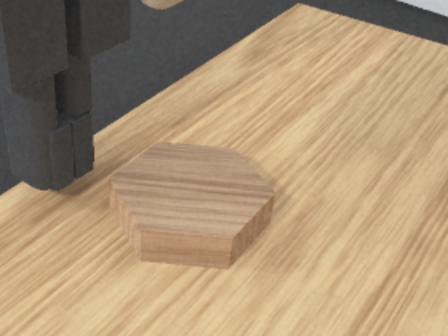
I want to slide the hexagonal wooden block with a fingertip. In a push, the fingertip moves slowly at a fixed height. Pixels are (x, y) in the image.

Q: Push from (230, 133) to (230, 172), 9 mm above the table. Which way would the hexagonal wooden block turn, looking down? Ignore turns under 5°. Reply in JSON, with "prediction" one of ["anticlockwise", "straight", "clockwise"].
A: {"prediction": "clockwise"}
